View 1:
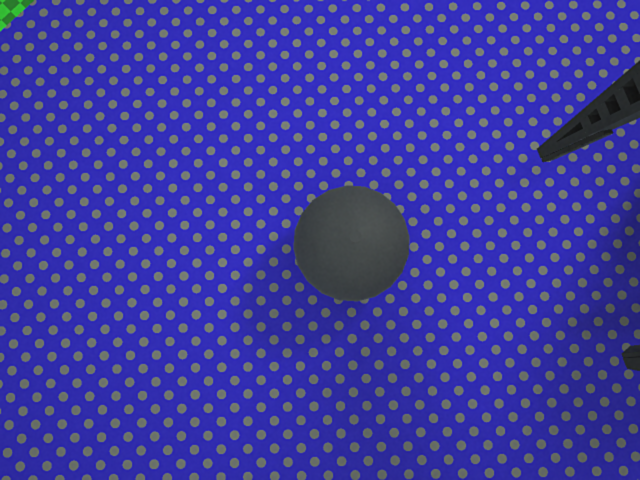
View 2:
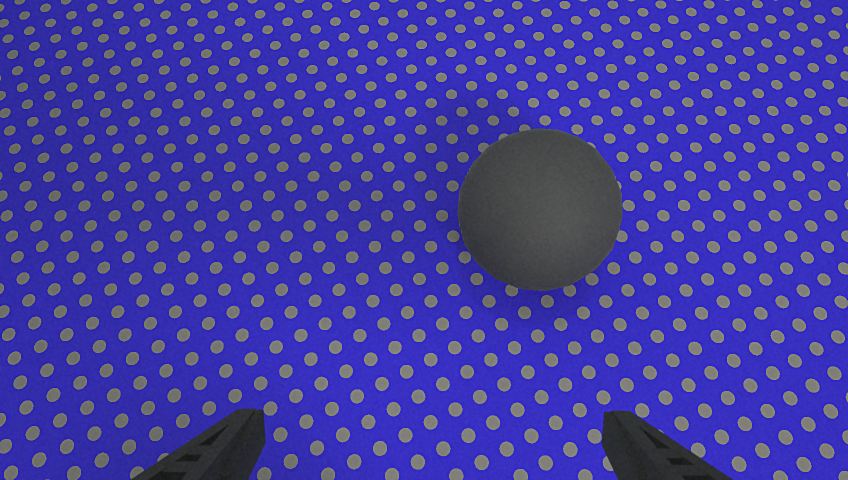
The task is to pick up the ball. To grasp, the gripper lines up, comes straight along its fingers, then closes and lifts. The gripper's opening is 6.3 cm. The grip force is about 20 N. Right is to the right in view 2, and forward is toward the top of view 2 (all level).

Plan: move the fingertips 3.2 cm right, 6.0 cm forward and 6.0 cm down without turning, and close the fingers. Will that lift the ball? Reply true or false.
true

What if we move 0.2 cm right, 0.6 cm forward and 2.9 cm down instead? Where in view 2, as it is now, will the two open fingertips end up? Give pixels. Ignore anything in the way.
(309, 404) and (577, 406)

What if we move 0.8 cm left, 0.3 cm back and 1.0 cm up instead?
(201, 439) and (571, 442)

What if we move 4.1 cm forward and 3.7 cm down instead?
(315, 277) and (549, 277)
